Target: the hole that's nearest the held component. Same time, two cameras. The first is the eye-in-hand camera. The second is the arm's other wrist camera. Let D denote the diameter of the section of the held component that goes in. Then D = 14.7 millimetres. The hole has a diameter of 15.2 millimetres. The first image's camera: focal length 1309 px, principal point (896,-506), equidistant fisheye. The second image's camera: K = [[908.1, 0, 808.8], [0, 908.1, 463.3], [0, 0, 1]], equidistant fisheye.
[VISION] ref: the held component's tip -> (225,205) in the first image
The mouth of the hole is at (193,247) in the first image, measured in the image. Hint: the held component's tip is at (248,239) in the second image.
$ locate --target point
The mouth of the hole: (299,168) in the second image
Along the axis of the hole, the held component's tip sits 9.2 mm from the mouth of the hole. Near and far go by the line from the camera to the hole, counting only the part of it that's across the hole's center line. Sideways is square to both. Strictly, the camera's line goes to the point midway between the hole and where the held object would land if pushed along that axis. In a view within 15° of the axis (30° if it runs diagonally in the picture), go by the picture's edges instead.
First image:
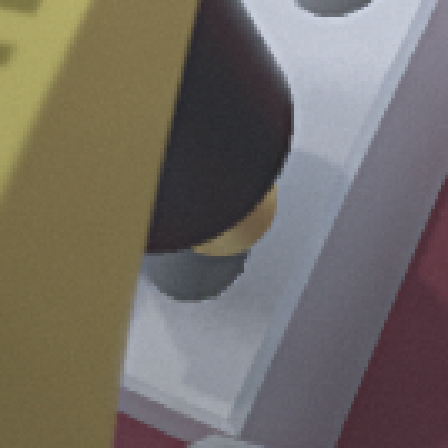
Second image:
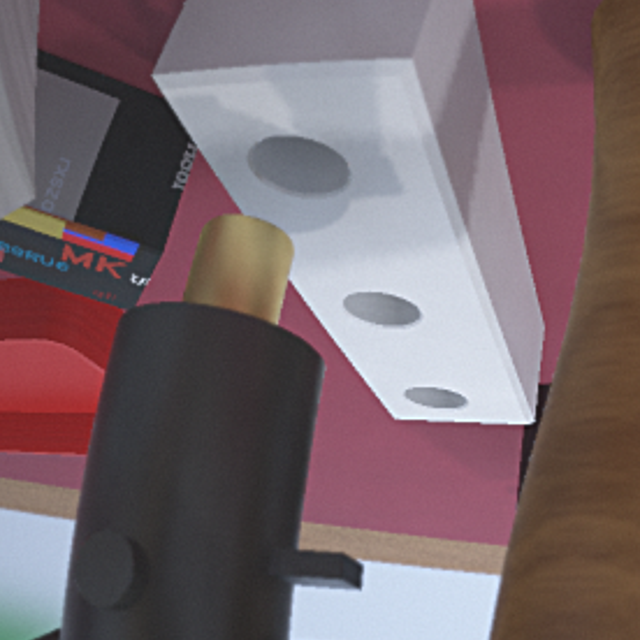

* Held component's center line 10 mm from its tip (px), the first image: (193,164)
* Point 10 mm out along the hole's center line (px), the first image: (161,210)
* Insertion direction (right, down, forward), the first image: [0.00, 0.84, 0.54]
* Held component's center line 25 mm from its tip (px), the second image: (209,403)
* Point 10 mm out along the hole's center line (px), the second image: (282,228)
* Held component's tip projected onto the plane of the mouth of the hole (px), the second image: (264,184)
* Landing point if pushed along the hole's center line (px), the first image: (252,239)

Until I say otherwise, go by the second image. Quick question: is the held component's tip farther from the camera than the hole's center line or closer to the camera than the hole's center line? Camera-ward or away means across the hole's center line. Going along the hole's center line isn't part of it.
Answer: Farther
